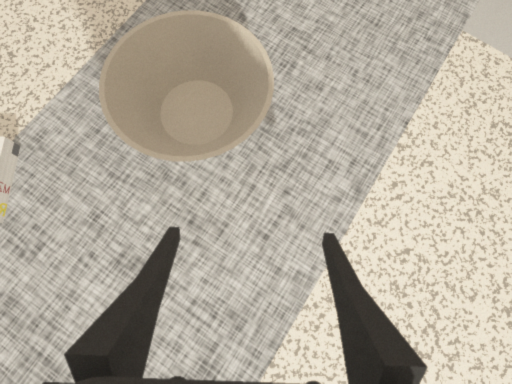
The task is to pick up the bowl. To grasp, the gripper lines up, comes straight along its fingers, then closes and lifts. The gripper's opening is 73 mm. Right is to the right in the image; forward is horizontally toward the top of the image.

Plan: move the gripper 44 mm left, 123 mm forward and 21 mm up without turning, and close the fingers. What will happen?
The fingers miss it, and close on air.
